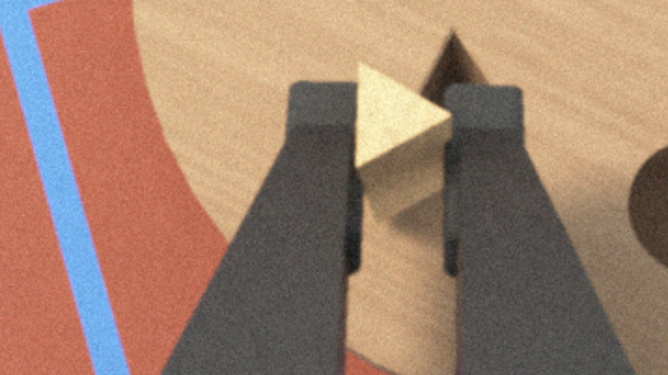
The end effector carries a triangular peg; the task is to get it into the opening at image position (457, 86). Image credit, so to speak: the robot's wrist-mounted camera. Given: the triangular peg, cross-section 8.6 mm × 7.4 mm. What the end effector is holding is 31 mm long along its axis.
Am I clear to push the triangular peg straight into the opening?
No. Swing the triangular peg's top 2° to the right, pivoting on its lower end. Roll it 26° clockwise, as seen from its top. Shift the triangular peg 5.6 mm to the right and 10.1 mm toward the top of the picture. Then guide it straight in.

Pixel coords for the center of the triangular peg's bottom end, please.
[402, 182]

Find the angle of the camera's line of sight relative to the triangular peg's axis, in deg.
10°

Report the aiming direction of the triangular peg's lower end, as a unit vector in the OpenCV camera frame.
[0.04, 0.26, 0.97]

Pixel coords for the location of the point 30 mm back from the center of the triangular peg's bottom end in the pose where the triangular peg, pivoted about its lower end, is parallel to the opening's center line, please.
[403, 122]

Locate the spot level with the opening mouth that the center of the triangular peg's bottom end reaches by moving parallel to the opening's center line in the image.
[402, 184]
